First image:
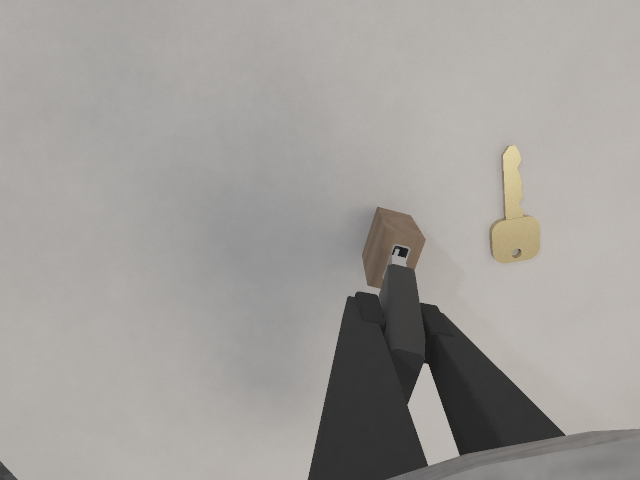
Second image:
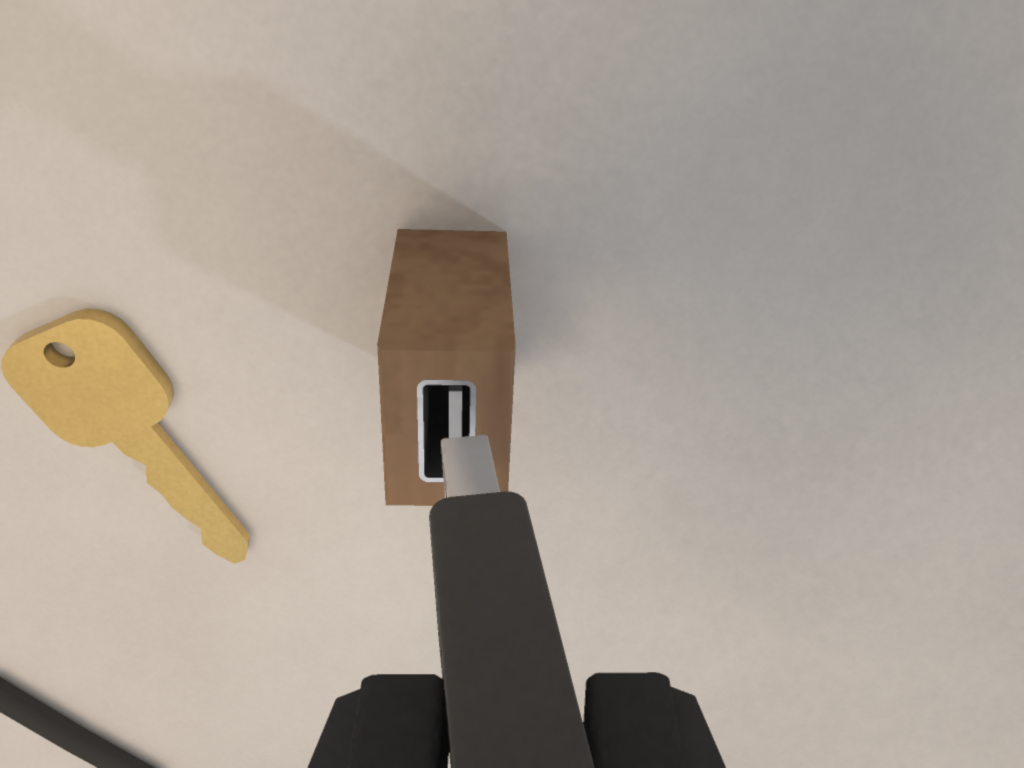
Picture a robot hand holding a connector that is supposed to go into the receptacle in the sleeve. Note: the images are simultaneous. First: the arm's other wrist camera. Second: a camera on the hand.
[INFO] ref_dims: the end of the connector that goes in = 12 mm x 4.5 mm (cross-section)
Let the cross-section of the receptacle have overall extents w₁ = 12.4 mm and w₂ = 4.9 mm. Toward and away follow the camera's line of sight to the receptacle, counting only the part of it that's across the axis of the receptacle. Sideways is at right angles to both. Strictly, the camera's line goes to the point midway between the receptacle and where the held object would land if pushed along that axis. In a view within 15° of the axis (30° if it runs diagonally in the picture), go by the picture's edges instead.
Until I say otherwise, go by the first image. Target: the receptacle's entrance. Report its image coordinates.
[396, 263]

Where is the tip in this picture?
[393, 272]

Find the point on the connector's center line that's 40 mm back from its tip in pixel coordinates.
[397, 350]

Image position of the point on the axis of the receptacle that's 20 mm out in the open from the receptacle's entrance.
[406, 290]

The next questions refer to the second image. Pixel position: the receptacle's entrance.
[446, 432]

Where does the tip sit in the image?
[466, 486]

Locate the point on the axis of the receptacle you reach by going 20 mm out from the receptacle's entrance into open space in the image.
[440, 570]

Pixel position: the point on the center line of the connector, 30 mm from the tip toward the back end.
[509, 746]

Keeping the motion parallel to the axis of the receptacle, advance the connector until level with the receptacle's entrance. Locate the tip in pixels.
[467, 433]

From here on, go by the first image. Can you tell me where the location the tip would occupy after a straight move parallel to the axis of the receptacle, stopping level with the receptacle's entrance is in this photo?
[390, 261]

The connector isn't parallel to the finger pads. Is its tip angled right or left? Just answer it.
right

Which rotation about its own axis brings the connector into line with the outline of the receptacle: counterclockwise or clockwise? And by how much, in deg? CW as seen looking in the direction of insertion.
clockwise, 3°

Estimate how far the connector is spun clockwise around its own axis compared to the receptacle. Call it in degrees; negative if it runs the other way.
-3

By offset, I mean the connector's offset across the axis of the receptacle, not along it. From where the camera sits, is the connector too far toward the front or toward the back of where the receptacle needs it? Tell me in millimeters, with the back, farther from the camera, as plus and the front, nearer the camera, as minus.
-1.3 mm

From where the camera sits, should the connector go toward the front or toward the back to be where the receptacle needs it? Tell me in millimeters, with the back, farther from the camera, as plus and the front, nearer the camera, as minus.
+1.3 mm

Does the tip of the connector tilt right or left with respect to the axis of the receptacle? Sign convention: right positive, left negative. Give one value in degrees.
7

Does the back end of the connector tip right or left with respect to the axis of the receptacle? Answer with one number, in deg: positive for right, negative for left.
-7
